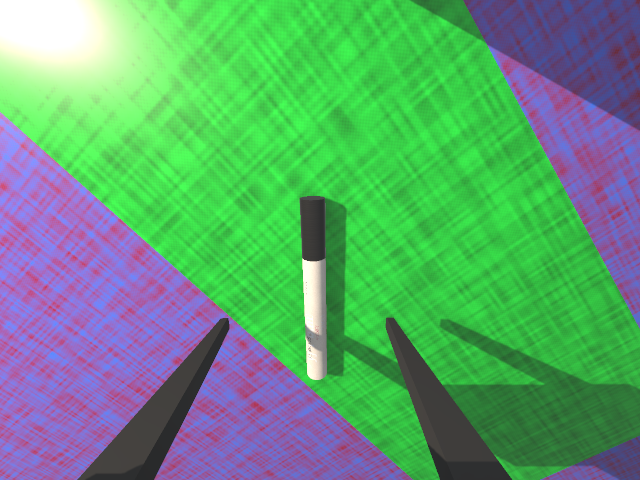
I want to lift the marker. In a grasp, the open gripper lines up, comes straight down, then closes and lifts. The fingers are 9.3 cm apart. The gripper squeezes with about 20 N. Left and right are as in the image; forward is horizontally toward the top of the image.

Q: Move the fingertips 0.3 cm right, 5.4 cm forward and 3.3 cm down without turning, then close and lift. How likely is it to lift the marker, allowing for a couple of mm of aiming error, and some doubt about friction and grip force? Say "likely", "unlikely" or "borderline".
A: likely

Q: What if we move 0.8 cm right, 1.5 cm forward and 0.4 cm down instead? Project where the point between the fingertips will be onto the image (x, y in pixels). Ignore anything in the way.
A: (320, 297)

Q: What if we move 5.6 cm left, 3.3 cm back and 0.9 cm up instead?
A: (215, 376)

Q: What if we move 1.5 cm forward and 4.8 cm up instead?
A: (301, 365)
